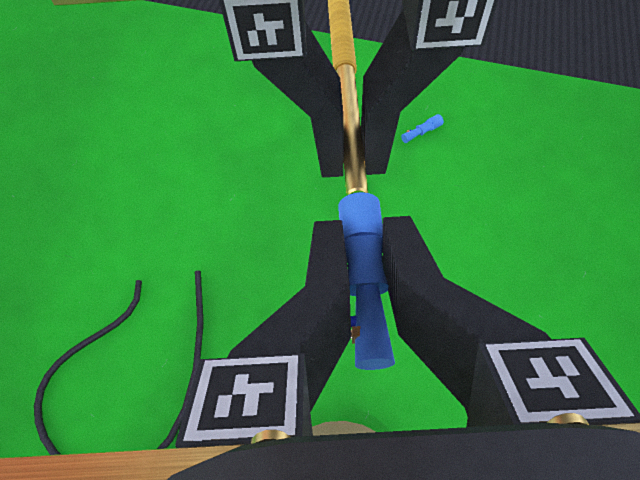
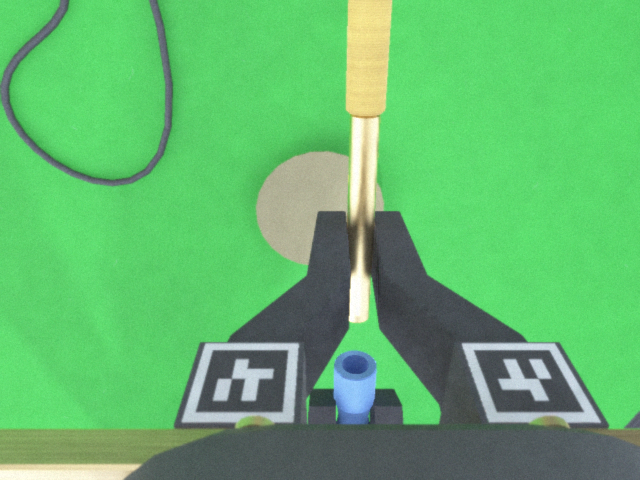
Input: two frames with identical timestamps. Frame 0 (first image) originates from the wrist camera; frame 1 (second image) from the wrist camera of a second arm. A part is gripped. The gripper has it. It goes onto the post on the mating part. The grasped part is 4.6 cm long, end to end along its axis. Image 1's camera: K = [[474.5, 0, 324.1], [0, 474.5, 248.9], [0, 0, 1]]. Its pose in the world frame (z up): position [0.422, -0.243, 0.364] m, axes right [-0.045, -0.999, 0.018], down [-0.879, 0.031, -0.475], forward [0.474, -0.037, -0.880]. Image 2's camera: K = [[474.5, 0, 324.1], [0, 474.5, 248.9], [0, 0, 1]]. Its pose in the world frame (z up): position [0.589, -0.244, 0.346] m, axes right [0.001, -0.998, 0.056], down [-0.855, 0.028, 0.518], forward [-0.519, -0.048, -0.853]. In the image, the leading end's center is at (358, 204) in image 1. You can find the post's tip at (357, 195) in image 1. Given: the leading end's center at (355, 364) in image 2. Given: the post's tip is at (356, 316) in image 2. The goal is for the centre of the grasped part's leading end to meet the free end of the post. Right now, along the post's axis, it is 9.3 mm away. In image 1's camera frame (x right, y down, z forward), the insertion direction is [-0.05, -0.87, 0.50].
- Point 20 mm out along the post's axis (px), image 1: (363, 252)
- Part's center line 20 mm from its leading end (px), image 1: (365, 267)
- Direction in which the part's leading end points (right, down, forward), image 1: [-0.05, -0.87, 0.49]
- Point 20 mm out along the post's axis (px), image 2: (354, 369)
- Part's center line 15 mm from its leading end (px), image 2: (353, 403)
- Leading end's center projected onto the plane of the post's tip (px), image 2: (356, 337)
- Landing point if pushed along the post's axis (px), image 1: (356, 177)
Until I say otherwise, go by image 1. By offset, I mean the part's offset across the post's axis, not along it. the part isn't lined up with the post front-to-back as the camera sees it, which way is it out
forward, toward the camera
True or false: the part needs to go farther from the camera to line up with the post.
True
